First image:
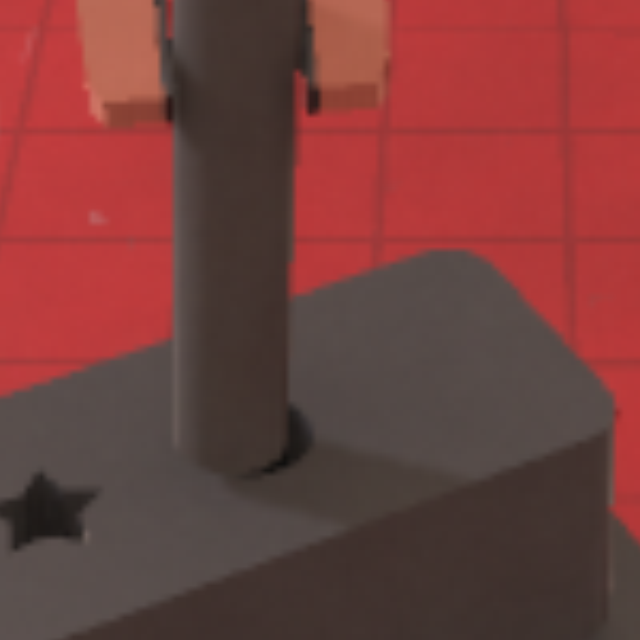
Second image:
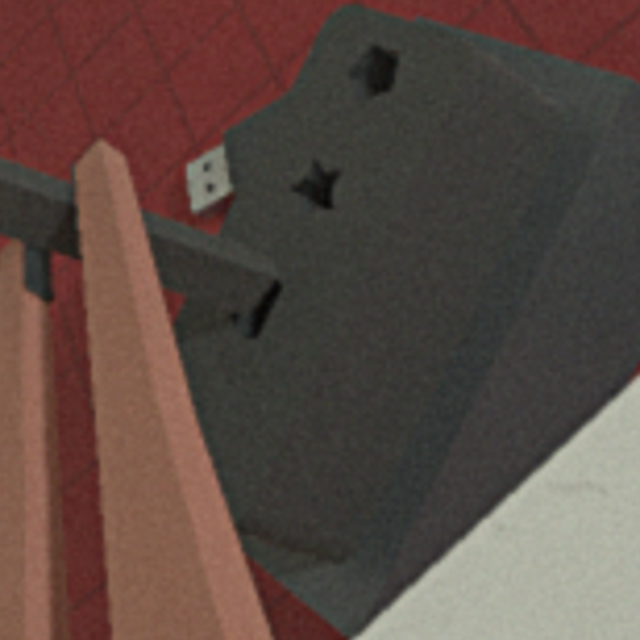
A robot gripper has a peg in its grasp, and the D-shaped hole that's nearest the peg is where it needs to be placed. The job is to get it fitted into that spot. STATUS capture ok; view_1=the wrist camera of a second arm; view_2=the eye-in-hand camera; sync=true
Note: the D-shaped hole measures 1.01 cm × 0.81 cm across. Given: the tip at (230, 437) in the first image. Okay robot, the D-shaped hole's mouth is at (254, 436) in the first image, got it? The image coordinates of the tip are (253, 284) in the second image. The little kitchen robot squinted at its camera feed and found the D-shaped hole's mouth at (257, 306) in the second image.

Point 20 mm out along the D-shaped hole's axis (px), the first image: (239, 248)
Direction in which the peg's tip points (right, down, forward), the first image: [-0.08, 0.76, 0.65]
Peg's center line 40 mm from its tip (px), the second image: (46, 212)
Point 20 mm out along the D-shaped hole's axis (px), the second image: (165, 263)
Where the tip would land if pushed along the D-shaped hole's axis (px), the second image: (261, 287)
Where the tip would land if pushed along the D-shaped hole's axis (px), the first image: (231, 452)
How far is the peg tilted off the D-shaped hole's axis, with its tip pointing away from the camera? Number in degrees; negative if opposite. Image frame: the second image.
-1
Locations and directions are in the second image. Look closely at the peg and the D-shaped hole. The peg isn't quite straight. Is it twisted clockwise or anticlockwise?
clockwise
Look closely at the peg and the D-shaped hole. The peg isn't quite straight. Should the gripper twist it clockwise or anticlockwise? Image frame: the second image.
anticlockwise
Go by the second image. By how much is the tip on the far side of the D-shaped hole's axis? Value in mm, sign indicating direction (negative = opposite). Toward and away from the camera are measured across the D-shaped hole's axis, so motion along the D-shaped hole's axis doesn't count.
+1
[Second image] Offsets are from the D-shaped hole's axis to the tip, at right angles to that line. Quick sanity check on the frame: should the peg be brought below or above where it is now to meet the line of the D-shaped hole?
Below
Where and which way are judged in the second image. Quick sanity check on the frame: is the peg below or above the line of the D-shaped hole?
Above
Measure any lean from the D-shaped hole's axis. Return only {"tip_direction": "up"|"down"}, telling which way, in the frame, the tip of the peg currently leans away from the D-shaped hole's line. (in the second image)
{"tip_direction": "up"}
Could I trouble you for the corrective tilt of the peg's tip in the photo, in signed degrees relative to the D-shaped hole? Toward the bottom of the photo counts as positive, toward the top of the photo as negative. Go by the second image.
+5°
